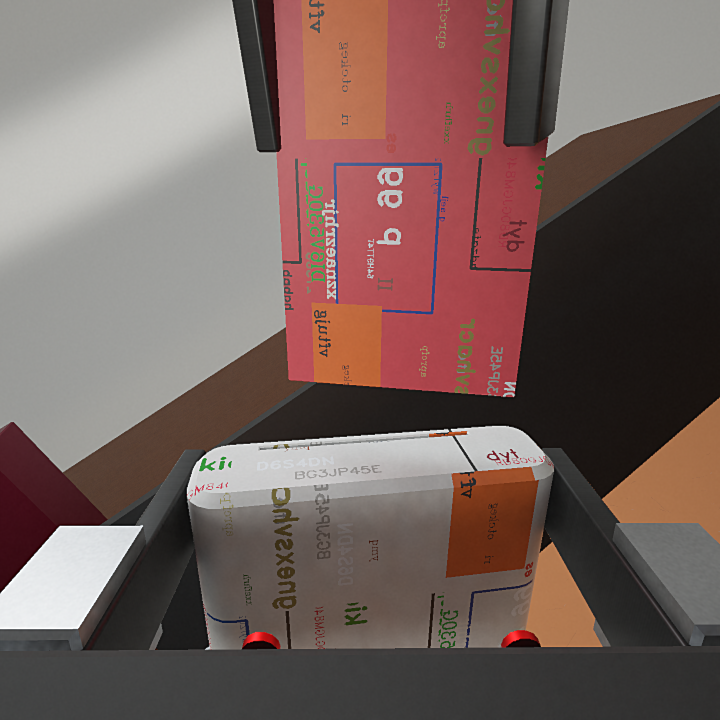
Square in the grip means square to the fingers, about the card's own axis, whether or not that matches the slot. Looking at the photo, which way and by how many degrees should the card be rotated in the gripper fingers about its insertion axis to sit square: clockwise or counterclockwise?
clockwise, 17.4°
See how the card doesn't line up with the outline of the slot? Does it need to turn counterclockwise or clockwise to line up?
counterclockwise
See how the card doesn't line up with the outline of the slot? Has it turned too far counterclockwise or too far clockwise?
clockwise
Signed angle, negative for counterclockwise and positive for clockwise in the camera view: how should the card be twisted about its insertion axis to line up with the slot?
-18.5°
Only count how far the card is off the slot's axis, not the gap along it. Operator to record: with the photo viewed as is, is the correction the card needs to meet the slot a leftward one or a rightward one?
Leftward
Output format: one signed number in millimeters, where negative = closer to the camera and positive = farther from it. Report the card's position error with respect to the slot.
-2.7
